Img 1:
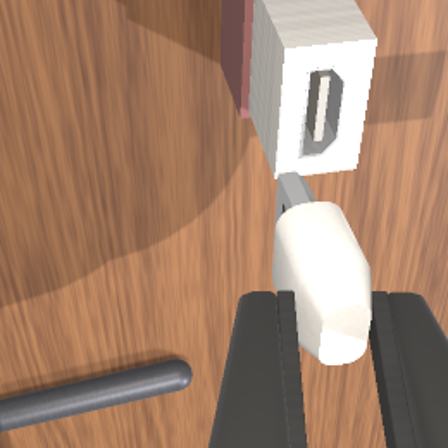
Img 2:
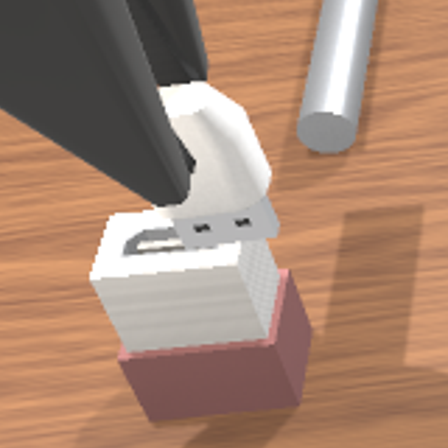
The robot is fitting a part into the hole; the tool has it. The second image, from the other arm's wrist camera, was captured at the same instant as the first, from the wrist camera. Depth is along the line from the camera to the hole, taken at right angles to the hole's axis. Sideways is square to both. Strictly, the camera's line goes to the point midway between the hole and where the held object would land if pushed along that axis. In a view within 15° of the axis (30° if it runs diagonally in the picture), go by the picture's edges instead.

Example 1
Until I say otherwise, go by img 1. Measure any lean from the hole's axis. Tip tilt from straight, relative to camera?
3° away from the camera.

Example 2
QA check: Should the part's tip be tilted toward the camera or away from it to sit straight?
The tip should be tilted 3° toward the camera.

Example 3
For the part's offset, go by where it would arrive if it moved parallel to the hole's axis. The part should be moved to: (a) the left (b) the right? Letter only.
b

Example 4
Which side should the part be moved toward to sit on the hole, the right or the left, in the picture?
right

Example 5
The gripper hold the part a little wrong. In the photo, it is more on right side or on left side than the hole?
Left side

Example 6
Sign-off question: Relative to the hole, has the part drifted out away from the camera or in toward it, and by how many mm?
Out away from the camera, 9.3 mm

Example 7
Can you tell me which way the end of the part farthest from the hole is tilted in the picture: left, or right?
Right
